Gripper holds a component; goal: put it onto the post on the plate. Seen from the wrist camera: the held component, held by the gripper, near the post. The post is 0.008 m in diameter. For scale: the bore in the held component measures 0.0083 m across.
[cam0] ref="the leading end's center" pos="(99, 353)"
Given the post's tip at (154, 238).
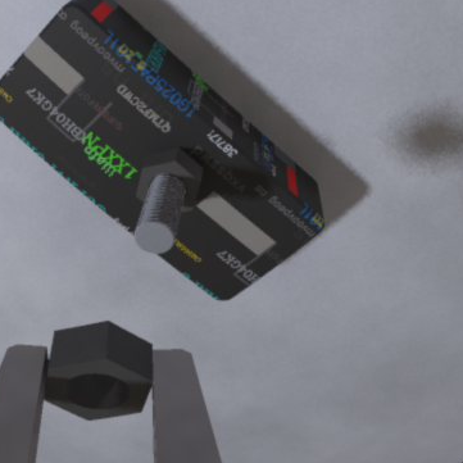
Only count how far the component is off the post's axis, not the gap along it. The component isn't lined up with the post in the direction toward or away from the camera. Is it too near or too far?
Too near

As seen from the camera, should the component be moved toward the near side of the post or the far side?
far

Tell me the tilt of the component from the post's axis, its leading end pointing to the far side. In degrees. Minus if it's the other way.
-1

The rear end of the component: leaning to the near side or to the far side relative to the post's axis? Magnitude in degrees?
1° to the far side

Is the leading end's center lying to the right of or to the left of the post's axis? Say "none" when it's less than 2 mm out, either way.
Left
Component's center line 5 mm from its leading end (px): (97, 381)
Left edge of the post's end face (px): (134, 233)
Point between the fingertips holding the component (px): (99, 356)
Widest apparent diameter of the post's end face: 41 px
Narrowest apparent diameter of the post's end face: 32 px
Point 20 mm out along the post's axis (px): (134, 307)
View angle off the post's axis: 37°
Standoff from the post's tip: 37.1 mm
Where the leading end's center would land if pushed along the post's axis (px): (146, 211)
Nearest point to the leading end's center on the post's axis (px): (111, 383)
